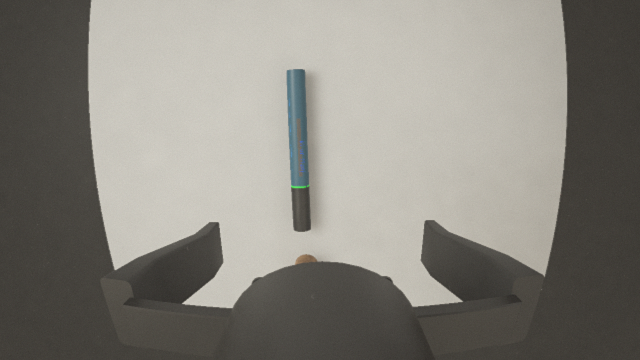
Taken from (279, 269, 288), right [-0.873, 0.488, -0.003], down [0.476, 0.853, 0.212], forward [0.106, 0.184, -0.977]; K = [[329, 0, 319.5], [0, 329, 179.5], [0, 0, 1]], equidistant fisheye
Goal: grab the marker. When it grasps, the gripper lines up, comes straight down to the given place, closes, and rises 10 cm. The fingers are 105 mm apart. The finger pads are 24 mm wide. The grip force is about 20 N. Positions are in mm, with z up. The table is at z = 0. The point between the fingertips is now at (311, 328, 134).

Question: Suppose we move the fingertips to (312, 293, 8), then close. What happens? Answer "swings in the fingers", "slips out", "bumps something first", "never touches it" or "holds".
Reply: holds
